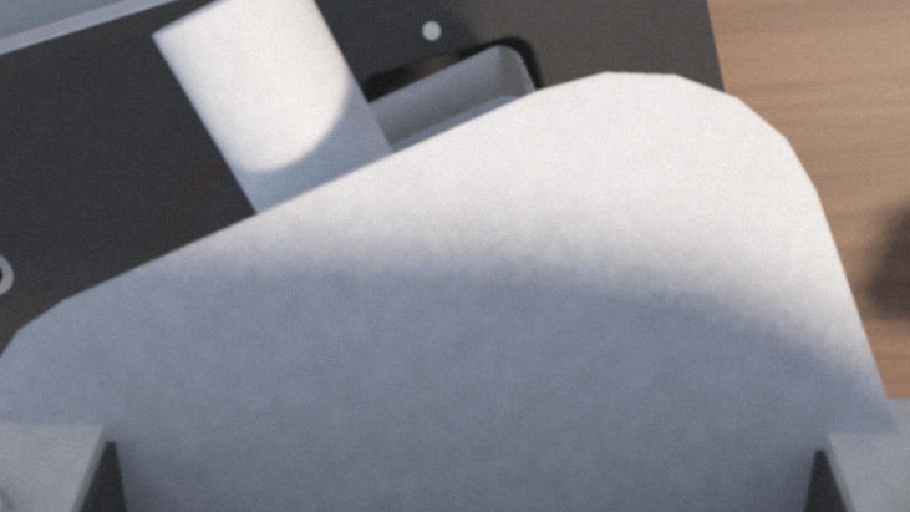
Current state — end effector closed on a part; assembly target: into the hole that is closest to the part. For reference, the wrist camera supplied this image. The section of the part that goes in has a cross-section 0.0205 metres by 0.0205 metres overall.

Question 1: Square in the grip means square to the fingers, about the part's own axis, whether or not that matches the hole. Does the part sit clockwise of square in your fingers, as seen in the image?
No
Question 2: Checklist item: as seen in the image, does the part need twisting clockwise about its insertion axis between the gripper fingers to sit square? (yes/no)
Yes
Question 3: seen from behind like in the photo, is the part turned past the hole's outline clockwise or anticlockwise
anticlockwise
